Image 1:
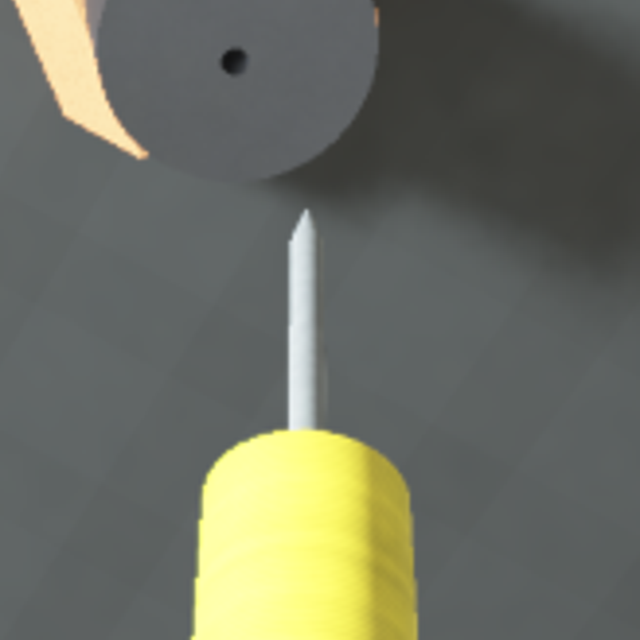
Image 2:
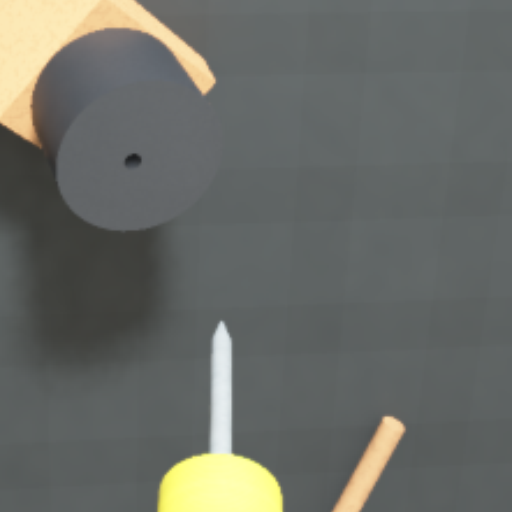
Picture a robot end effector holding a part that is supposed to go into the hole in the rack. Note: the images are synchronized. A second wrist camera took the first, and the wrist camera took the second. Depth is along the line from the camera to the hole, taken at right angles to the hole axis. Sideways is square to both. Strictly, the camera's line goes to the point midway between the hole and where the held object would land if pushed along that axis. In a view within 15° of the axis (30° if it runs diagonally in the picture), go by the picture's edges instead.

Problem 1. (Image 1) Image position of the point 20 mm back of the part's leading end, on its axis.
[306, 449]
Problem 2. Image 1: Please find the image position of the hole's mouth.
[234, 61]
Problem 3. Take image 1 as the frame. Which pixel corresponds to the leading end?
[307, 211]
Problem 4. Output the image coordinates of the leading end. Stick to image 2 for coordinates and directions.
[221, 322]
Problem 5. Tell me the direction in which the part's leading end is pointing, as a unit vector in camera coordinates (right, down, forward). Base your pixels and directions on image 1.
[0.08, -0.51, 0.86]
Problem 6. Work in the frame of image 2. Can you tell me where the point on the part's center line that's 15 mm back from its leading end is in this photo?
[220, 425]
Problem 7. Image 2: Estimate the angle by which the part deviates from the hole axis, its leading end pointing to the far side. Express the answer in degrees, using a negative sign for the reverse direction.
10
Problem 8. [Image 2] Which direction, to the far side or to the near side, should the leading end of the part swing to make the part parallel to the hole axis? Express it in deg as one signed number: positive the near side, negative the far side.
10
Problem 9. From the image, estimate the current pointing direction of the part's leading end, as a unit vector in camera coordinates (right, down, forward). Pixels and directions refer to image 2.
[0.08, -0.51, 0.86]
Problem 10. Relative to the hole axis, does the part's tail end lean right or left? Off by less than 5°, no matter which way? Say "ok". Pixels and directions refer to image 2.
left
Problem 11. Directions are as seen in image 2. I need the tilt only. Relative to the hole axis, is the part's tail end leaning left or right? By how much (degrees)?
19° left
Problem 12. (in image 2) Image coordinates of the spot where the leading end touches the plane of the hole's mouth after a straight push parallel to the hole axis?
[133, 160]
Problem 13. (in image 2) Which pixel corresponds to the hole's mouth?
[132, 161]
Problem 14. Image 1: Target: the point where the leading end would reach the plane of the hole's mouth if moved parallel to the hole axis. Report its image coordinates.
[233, 60]
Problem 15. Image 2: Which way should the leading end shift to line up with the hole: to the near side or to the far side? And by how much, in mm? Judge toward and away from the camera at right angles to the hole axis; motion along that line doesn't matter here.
0 mm
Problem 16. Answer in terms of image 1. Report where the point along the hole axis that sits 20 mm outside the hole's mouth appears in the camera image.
[274, 142]
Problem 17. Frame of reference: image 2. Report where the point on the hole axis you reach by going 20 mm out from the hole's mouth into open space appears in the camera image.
[180, 249]
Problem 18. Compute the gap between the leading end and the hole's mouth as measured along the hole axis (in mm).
34
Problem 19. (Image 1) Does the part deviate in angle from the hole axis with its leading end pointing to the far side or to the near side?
near side
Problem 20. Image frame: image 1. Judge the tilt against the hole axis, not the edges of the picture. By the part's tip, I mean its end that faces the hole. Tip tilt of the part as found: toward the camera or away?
As found, the tip is tilted 13° toward the camera.
